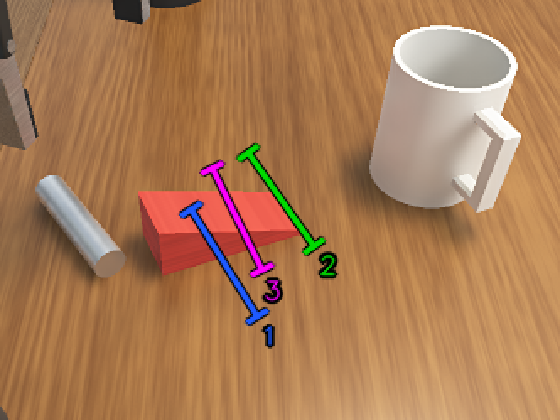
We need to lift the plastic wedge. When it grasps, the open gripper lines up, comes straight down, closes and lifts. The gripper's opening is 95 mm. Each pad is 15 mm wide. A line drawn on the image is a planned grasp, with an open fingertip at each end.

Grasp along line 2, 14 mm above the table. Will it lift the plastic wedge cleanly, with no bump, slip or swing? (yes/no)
no
